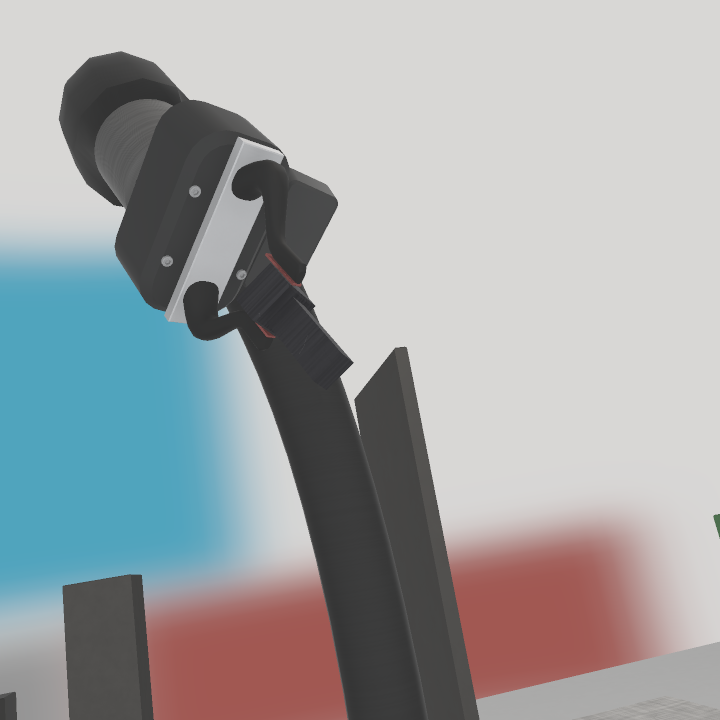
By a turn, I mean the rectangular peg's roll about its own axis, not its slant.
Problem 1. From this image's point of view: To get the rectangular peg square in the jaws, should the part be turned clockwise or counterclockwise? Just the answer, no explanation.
counterclockwise
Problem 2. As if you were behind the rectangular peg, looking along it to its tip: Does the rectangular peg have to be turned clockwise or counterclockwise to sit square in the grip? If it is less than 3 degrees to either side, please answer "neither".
clockwise
